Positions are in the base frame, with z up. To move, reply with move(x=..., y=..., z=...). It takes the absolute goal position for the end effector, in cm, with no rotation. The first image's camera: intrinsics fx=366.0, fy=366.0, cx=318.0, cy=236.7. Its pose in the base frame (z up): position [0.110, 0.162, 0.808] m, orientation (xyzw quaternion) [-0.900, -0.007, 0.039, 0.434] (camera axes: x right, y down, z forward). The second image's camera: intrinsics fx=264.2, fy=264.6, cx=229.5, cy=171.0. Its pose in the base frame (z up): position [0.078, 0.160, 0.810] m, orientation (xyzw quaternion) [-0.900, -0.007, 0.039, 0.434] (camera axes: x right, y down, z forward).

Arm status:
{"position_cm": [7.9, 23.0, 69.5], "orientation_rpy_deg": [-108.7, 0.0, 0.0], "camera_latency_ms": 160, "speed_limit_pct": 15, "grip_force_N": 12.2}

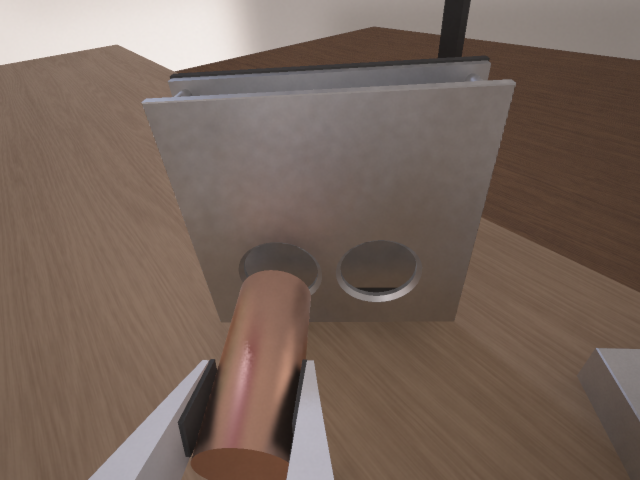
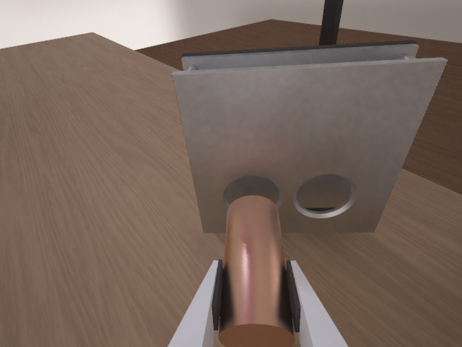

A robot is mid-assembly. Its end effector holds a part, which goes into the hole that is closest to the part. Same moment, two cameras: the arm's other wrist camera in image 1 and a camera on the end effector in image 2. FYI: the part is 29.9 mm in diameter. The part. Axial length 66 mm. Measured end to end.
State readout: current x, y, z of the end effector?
[7.9, 23.0, 69.5]
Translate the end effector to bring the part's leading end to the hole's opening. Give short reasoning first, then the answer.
Now at [7.9, 23.0, 69.5]
Move by [0.0, 1.3, 0.0]
x: 7.9 + 0.0 = 7.9
y: 23.0 + 1.3 = 24.3
z: 69.5 + 0.0 = 69.5
Answer: move(x=7.9, y=24.3, z=69.5)
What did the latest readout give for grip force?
12.2 N
